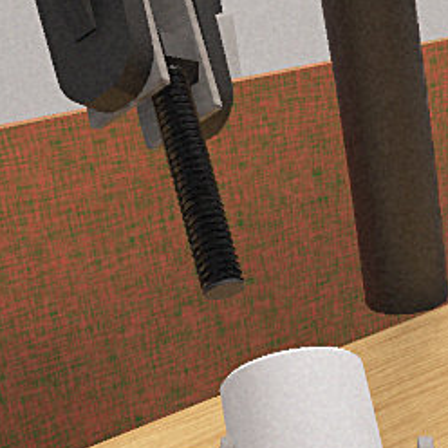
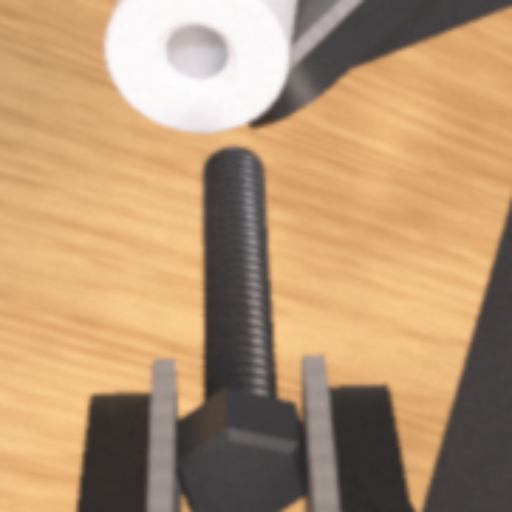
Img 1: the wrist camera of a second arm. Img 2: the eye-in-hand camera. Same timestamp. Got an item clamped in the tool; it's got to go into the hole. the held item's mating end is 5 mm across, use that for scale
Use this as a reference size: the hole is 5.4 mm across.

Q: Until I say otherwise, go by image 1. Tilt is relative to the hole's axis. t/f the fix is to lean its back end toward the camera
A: false
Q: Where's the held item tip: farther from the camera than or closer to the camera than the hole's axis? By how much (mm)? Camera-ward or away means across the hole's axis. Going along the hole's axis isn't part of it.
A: closer, 1.4 mm
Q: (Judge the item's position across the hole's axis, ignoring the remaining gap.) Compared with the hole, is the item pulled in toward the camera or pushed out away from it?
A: Pulled in
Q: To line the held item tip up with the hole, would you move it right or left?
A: right
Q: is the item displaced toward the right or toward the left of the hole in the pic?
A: toward the left
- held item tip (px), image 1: (224, 291)
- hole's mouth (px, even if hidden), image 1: (291, 375)
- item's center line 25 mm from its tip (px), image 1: (172, 100)
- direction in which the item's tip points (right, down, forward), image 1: [0.28, 0.89, -0.36]
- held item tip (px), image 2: (233, 169)
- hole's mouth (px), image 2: (195, 58)
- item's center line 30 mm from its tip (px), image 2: (242, 457)
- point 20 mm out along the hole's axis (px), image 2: (161, 202)
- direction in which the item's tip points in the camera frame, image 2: [-0.02, -0.55, 0.84]
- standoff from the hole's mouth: 10.5 mm
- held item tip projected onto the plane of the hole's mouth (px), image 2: (246, 97)
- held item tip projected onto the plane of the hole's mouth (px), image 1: (240, 380)
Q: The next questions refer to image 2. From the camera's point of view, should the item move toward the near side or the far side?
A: Toward the near side.
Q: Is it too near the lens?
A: No
